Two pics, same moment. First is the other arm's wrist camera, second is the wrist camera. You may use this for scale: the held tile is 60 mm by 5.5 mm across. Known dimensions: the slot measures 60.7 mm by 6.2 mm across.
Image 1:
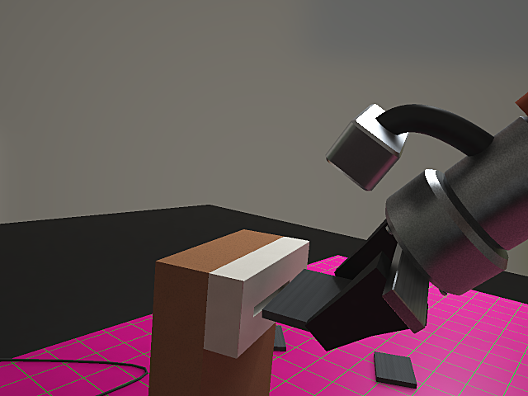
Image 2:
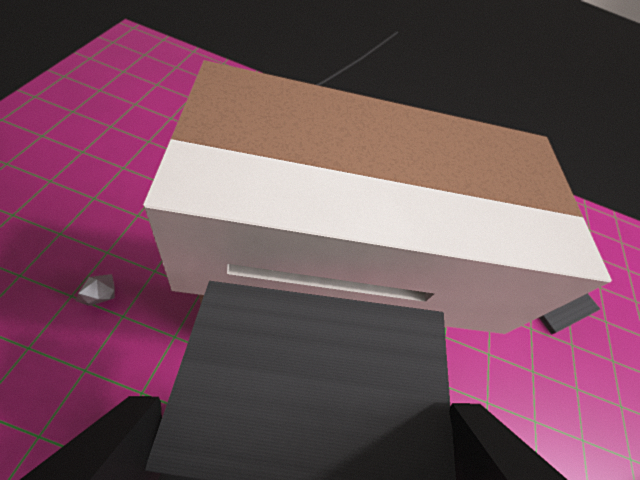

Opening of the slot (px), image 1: (273, 296)
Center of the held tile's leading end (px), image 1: (284, 291)
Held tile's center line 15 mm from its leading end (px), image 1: (306, 296)
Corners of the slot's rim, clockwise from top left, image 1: (254, 307), (289, 279), (289, 288), (253, 317)
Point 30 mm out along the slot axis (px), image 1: (318, 307)
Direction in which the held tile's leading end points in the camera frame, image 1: [-0.88, -0.14, 0.45]
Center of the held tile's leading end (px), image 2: (324, 300)
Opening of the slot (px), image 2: (333, 284)
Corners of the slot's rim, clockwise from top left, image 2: (227, 263), (435, 293), (425, 301), (227, 274)
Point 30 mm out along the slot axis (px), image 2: (329, 394)
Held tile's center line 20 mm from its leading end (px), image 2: (313, 380)
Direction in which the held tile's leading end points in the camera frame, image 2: [0.13, -0.82, 0.56]
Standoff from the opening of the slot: 9 mm
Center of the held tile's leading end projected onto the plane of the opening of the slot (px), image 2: (325, 271)
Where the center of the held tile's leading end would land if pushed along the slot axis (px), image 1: (271, 288)
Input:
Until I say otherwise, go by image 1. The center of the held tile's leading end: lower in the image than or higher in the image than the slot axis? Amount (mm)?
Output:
5 mm higher
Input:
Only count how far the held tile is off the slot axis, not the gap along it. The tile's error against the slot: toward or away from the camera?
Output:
Toward
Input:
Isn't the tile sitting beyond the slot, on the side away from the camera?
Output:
No
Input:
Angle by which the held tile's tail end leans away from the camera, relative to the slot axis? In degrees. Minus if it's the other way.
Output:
-4
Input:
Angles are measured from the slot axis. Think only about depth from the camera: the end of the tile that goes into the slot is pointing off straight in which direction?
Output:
Away from the camera
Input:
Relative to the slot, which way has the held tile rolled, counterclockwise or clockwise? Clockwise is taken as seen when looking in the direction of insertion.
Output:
Counterclockwise
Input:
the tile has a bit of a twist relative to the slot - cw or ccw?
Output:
ccw
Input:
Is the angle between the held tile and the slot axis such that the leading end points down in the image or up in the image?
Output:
Up
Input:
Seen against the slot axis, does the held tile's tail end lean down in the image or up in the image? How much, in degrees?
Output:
2 degrees down
